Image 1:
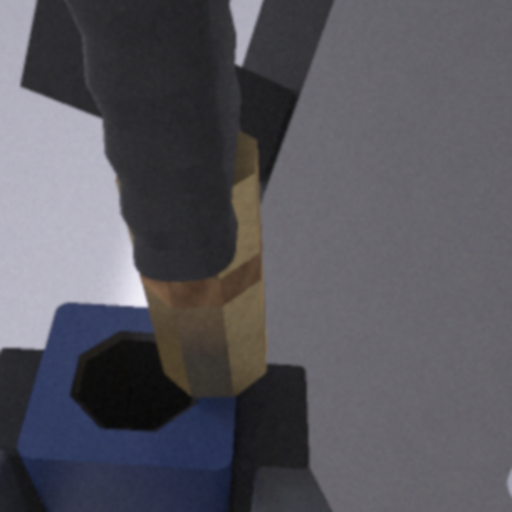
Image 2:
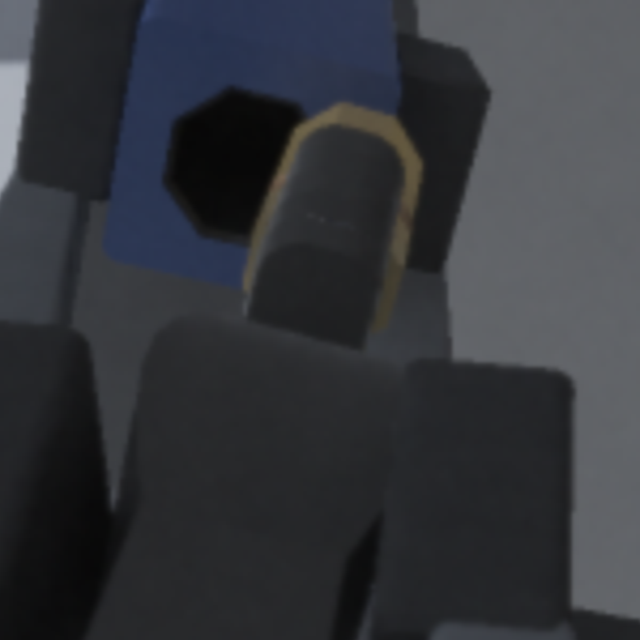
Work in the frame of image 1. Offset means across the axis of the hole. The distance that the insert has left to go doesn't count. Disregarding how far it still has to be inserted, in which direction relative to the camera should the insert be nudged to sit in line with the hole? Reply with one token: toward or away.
toward
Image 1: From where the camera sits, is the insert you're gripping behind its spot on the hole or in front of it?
Behind
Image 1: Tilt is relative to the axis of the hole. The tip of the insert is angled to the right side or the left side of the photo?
It is angled to the right side.
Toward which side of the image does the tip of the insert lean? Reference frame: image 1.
Right
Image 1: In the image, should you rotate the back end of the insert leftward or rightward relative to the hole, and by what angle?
Rightward, 6°
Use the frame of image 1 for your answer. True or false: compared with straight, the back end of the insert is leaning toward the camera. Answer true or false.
false
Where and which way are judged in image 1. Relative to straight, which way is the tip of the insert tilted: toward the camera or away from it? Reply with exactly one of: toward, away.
toward
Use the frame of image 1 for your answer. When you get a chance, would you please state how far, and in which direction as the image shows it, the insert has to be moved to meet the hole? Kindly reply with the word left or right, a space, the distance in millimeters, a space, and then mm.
left 7.9 mm
